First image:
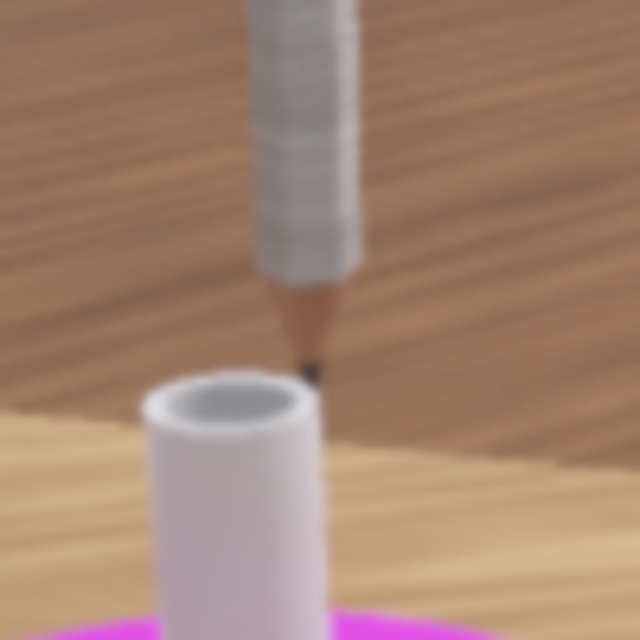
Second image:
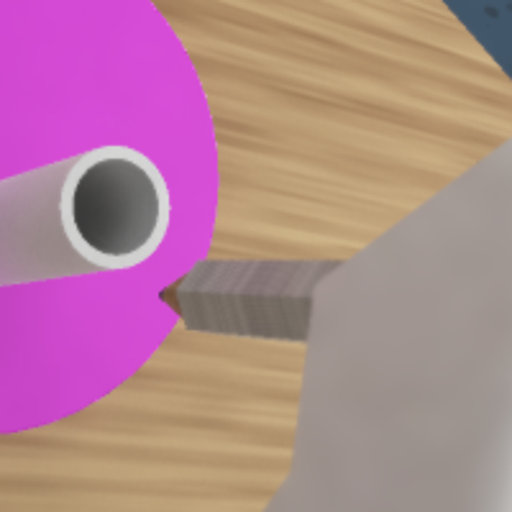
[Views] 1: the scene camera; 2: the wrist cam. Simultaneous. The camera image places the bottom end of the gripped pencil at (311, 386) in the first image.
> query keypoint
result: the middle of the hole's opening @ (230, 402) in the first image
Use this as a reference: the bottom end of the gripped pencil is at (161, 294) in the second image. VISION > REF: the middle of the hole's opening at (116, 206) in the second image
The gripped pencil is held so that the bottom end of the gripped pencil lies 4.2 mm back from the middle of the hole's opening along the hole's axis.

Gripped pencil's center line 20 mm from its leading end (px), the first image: (305, 156)
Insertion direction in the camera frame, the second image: [-0.58, 0.27, 0.77]
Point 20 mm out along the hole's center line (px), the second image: (202, 186)
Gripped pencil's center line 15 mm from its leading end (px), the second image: (230, 298)
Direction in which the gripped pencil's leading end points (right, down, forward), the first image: [-0.04, 0.90, 0.44]
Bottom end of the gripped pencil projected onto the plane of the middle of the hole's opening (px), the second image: (144, 296)
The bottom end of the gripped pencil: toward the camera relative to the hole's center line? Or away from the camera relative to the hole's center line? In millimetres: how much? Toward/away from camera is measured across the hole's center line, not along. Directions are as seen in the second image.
Away, 2.1 mm
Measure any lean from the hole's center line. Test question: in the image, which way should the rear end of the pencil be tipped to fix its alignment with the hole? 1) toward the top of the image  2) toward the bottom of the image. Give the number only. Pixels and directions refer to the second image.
1
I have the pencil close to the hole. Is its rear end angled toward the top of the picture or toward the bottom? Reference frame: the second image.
Bottom
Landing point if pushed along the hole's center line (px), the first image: (313, 435)
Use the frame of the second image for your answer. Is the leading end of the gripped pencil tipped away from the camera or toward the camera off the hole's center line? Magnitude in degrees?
Away, 1°
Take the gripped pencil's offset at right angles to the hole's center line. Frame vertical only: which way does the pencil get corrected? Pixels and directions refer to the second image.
Toward the top
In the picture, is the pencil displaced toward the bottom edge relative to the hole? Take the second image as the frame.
Yes
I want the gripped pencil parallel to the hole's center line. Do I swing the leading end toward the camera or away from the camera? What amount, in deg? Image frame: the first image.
Toward, 4°
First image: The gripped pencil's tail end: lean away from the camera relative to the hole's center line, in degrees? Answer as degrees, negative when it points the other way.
-4
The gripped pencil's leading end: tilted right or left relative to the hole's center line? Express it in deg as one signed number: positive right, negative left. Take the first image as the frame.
-1
